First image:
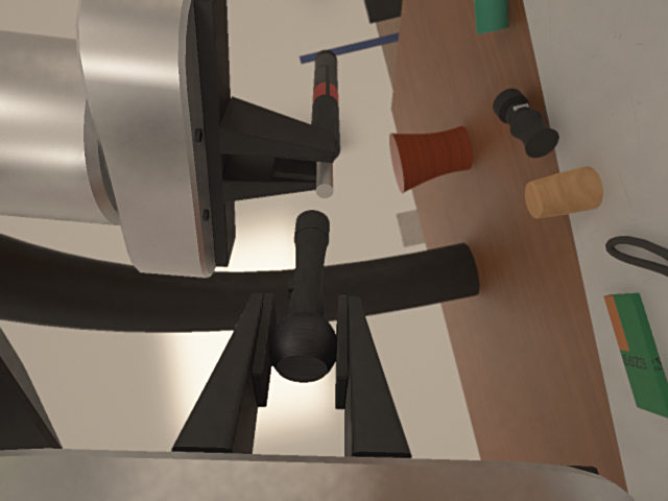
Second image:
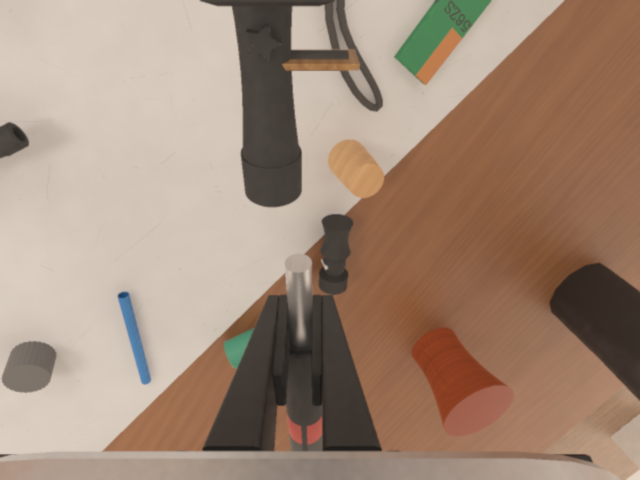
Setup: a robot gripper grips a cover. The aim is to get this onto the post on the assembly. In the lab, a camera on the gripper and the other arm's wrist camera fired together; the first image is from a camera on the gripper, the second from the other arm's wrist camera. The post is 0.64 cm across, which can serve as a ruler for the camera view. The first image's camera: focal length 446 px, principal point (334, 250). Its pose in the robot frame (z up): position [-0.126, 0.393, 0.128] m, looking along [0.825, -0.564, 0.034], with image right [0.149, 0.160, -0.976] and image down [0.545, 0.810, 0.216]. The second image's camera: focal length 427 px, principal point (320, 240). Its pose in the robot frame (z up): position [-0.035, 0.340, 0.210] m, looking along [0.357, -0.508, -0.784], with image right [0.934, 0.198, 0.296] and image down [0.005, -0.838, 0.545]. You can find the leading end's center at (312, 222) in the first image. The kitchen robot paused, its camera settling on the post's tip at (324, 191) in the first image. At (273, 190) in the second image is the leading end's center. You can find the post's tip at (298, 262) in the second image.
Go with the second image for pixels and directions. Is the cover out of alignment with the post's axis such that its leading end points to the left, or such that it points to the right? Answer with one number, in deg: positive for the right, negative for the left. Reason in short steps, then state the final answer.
Leading end at (273, 190)
30 mm back along its center line: (263, 23)
If it were straight, that would be at (258, 22)
The difference has a component of 4.5 px to the right
At about 6.87 px/mm, that's 4.5 / 6.87 = 0.7 mm
Its rear end leans asin(0.7 / 30) = 1° that way, so its leading end points to the left
So: -1
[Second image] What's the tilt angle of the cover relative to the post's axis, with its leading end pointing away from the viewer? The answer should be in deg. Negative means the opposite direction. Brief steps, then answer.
Leading end at (273, 190)
30 mm back along its center line: (263, 23)
If it were straight, that would be at (258, 22)
The difference has a component of 1.3 px toward the viewer
At about 1.93 px/mm, that's 1.3 / 1.93 = 0.7 mm
Its rear end leans asin(0.7 / 30) = 1° that way, so its leading end points away from the viewer
So: +1
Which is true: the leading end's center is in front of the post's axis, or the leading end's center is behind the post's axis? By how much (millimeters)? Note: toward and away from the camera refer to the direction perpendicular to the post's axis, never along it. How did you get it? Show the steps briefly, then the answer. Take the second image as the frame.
The second image: leading end at (273, 190), post at (298, 262)
The first image: leading end at (312, 222), post at (324, 191)
Let g be the gap along the axis, d the offset away from the second image's camera, and s the offset to the right in the second image
s ≈ -4.2 mm
In the second image it looks 14.1 mm out along the axis: 0.71 g + 0.7 d + 0.02 s = 14.1
In the first image it looks -3.7 mm across the axis (right is positive): 1.0 d = -3.7
Solving: g = 23.6 mm, d = -3.7 mm
So: 3.7 mm in front
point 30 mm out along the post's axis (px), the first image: (324, 245)
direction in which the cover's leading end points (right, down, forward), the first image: [0.01, -0.69, 0.72]
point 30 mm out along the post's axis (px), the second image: (292, 150)
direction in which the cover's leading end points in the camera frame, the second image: [-0.02, 0.73, 0.68]
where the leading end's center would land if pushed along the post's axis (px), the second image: (281, 275)
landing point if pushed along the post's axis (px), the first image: (314, 181)
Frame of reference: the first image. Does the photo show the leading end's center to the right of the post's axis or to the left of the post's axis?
left
